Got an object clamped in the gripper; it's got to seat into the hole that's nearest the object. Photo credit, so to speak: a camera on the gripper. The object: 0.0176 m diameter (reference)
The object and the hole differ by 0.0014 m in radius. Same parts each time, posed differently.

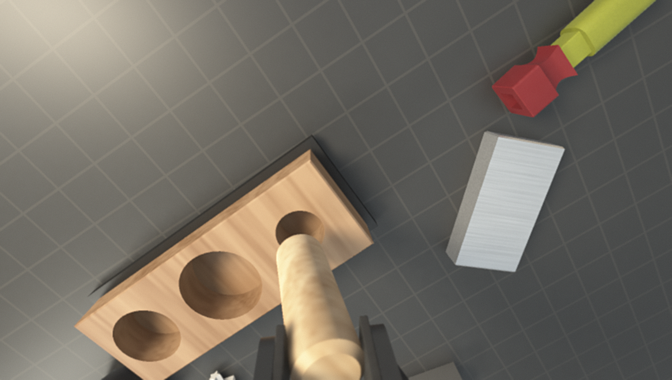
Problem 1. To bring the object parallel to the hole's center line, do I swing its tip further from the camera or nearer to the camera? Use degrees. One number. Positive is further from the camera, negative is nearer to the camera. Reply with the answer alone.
-1.8
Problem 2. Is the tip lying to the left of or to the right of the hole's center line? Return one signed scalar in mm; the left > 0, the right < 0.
-0.1
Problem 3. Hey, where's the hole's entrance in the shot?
(300, 233)
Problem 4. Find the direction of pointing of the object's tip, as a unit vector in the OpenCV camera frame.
[-0.24, -0.29, 0.93]

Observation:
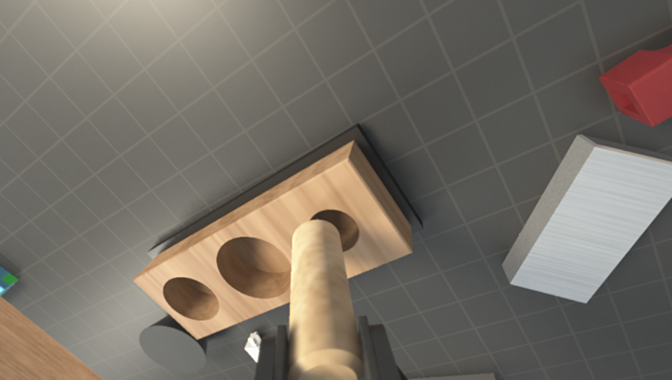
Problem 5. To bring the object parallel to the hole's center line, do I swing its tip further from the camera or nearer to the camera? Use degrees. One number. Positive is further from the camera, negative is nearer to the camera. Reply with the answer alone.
-5.1
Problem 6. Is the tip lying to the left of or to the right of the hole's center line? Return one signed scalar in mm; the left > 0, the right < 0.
+5.6
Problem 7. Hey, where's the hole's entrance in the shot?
(333, 231)
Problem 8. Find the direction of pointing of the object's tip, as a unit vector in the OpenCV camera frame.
[-0.11, -0.43, 0.89]

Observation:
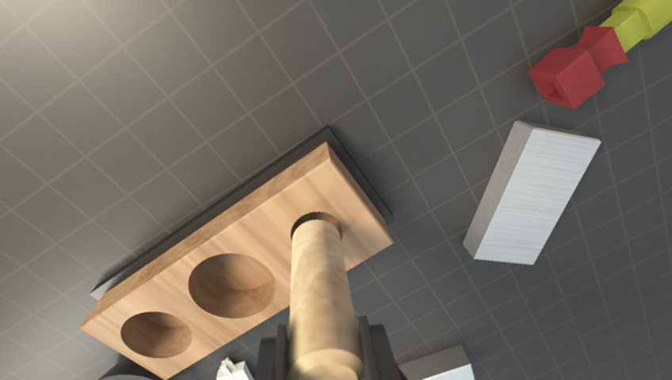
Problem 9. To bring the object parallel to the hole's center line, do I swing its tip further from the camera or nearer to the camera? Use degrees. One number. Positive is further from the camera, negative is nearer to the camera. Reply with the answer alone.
+0.2
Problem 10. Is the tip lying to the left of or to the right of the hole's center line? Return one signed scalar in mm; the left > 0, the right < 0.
+0.4
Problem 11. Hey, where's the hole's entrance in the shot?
(317, 234)
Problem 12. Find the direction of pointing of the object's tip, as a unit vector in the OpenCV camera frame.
[-0.11, -0.43, 0.89]
